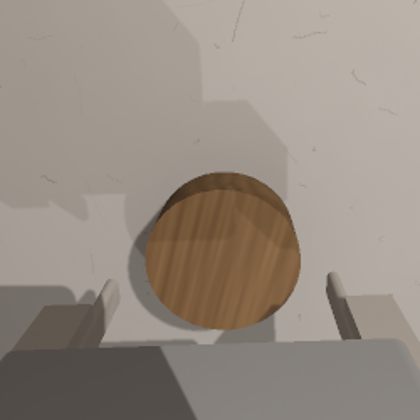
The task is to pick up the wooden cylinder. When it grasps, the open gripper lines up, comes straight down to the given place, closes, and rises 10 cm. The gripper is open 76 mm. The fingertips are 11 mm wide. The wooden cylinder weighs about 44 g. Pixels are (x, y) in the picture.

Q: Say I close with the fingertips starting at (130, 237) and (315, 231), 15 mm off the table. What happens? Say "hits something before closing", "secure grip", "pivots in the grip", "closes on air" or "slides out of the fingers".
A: secure grip
